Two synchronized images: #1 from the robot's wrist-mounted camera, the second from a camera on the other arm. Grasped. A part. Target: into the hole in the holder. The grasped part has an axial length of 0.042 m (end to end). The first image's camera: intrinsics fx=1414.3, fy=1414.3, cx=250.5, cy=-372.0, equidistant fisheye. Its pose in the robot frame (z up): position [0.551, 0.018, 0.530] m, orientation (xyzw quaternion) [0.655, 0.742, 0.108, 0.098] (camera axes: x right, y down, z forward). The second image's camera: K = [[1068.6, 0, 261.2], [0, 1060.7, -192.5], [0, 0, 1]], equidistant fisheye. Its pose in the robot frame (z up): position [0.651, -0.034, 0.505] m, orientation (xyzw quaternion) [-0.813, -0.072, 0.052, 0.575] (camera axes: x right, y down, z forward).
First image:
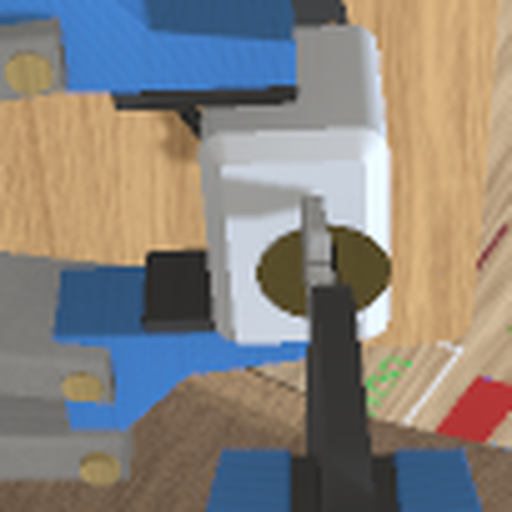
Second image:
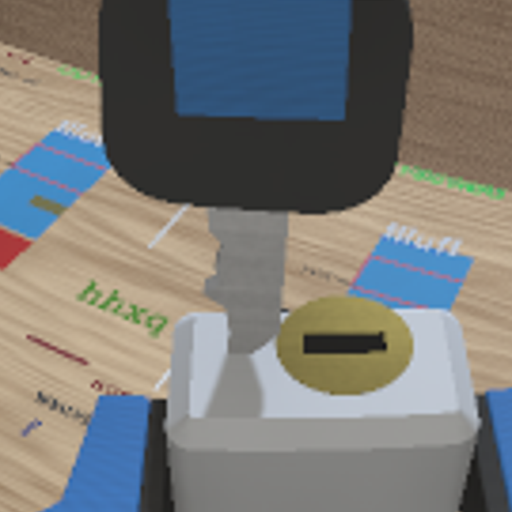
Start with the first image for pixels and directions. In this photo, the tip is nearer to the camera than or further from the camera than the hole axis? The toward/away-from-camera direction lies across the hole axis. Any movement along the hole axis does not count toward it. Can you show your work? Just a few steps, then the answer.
The first image: tip at (312, 203), hole at (323, 273)
The second image: tip at (240, 346), hole at (344, 343)
Let g be the gap along the axis, d the offset away from the first image's camera, and s the offset to the right in the first image
s ≈ -0.9 mm
In the first image it looks -6.7 mm out along the axis: 0.68 g + 0.73 d = -6.7
In the second image it looks -9.7 mm across the axis (right is positive): 0.99 d - 0.11 s = -9.7
Solving: g = 0.8 mm, d = -9.9 mm
So: nearer
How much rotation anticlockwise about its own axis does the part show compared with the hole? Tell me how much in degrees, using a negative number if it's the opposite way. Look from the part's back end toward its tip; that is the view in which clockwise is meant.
-3
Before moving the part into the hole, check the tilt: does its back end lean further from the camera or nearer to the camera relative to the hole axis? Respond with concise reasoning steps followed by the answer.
If it were straight, the part would be seen about 40° from end-on
It's seen about 43° from end-on
Its back end leans 43 - 40 = 3° further from the camera, so its tip points nearer to the camera
So: further
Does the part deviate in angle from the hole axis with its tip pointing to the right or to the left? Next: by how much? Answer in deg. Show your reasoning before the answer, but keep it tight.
Tip at (312, 203)
30 mm back along its center line: (334, 454)
If it were straight, that would be at (317, 444)
The difference has a component of 16.3 px to the right
At about 13.07 px/mm, that's 16.3 / 13.07 = 1.2 mm
Its back end leans asin(1.2 / 30) = 2° that way, so its tip points to the left
So: 2 degrees left
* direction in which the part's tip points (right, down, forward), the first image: [-0.02, -0.33, 0.94]
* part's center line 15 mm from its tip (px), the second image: (245, 230)
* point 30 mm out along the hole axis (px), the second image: (361, 97)
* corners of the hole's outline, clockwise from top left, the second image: (302, 334), (384, 332), (387, 352), (303, 354)
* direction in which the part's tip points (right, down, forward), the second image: [-0.04, 0.95, 0.31]
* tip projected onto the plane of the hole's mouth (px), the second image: (240, 350)
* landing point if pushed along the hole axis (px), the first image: (312, 198)
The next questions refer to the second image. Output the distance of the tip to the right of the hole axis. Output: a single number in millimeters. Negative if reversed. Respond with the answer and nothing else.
-9.8
